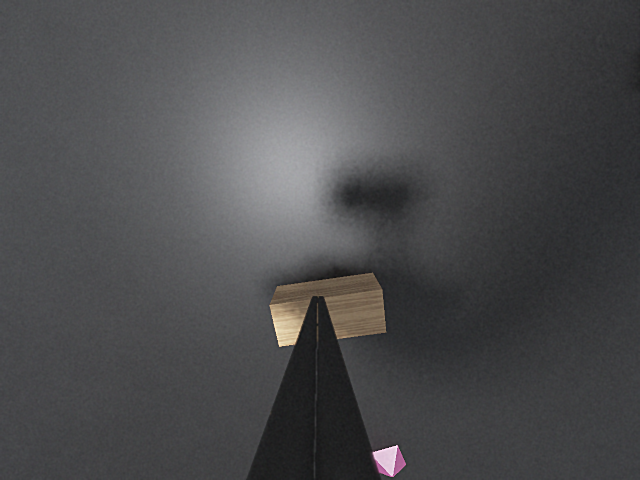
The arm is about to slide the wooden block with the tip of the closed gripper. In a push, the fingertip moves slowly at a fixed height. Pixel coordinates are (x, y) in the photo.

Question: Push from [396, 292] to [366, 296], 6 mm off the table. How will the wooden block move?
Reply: It slides along with almost no turn.
